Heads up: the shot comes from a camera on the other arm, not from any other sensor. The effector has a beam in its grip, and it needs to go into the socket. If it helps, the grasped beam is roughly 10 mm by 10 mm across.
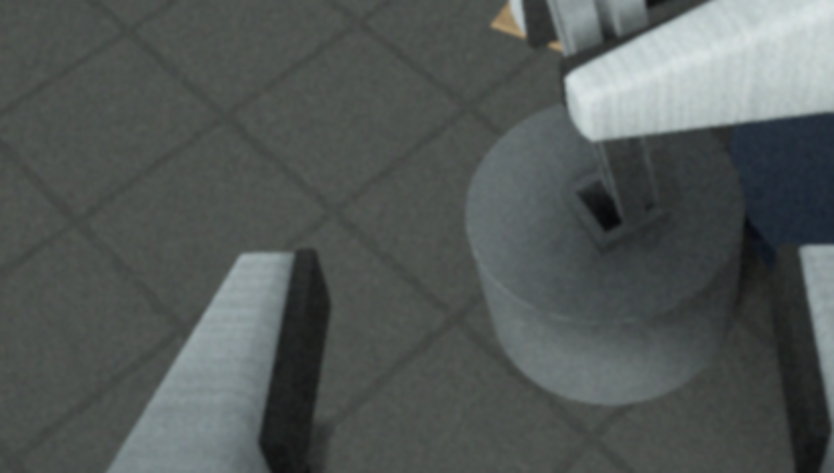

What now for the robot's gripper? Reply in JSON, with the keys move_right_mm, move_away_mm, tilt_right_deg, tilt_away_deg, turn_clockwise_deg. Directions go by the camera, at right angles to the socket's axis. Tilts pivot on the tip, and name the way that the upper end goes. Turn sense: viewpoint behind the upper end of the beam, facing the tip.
{"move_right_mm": -4.6, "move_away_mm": 7.4, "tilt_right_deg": 6, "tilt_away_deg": 5, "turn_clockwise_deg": -8}
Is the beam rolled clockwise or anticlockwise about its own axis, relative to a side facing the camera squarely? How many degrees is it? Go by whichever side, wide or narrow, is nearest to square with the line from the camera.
Anticlockwise, 13°
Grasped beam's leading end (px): (642, 192)
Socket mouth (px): (615, 199)
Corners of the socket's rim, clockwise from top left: (575, 191), (625, 166), (656, 206), (605, 233)
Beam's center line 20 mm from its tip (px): (625, 124)
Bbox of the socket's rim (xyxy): [575, 166, 656, 233]
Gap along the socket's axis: 11 mm
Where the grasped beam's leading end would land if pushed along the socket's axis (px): (643, 232)
